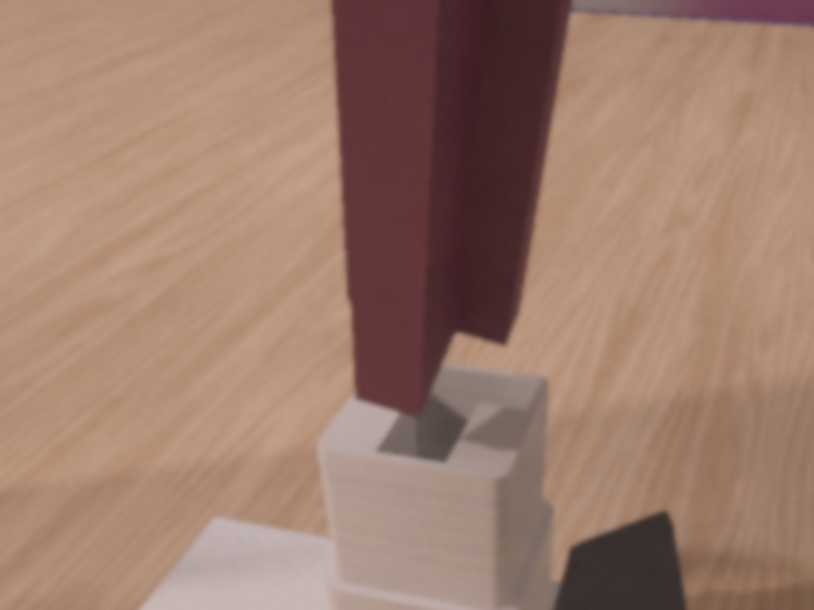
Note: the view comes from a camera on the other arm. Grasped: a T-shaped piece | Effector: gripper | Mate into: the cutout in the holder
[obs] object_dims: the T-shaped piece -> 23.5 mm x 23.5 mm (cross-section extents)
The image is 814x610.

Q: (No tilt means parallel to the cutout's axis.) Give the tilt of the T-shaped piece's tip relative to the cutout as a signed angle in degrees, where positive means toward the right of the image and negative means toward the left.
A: -4°
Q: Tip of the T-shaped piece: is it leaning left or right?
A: Left.
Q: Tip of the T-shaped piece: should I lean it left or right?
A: Right.
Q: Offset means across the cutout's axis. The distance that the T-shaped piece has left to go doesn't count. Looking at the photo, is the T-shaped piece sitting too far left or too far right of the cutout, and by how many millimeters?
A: Too far left, 2.7 mm
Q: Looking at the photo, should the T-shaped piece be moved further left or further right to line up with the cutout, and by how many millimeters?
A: Further right, 2.7 mm
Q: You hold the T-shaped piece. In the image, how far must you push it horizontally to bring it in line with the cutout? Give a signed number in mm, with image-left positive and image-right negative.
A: -2.7 mm
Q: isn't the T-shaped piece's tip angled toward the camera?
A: no
